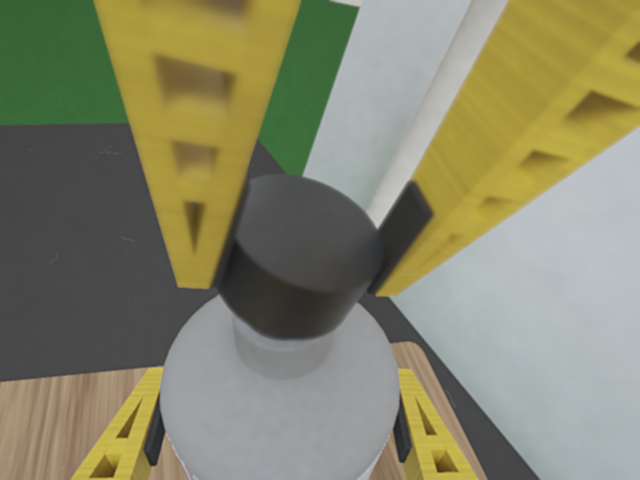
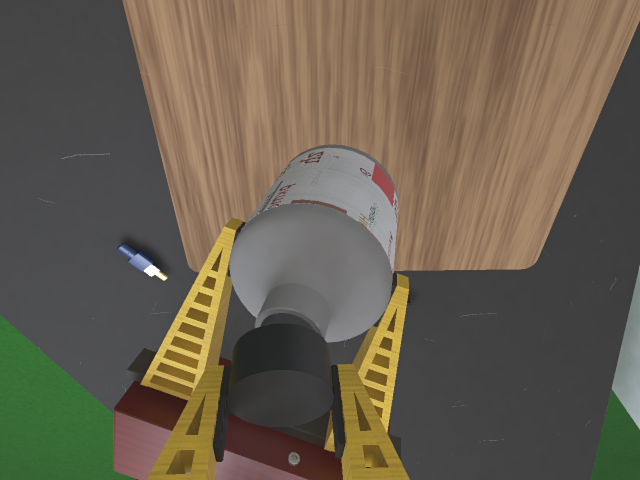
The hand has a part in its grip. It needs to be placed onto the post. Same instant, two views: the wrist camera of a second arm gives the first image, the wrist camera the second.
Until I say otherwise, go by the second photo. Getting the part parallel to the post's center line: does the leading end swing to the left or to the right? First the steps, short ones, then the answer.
Leading end at (281, 353)
10 mm back along its center line: (281, 390)
If it were straight, that would be at (269, 387)
The difference has a component of 11.9 px to the right
At about 4.34 px/mm, that's 11.9 / 4.34 = 2.7 mm
Its tail end leans asin(2.7 / 10) = 16° that way, so its leading end points to the left
Final answer: Right

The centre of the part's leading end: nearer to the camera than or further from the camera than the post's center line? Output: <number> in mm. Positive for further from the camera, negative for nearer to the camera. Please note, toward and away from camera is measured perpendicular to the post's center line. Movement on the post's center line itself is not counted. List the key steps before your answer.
The second photo: leading end at (281, 353), post at (288, 335)
The first photo: leading end at (285, 278), post at (285, 303)
Let g be the gap along the axis, d the offset away from the second photo's camera, and s the offset to the right in the second photo
s ≈ 0.0 mm
In the second photo it looks 4.8 mm out along the axis: 0.75 g + 0.66 d = 4.8
In the first photo it looks 4.2 mm out along the axis: 0.61 g - 0.79 d - 0.02 s = 4.2
Solving: g = 6.6 mm, d = -0.2 mm
Final answer: -0.2
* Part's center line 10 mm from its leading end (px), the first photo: (304, 237)
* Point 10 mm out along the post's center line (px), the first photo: (286, 265)
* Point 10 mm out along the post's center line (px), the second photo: (277, 365)
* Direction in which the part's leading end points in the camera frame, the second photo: [-0.06, -0.63, 0.78]
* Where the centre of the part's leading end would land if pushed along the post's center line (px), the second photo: (288, 334)
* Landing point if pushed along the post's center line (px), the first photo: (285, 302)

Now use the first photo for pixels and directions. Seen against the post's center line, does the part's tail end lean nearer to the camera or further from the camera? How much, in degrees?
1 deg nearer

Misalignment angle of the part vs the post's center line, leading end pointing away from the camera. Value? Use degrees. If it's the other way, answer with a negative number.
1
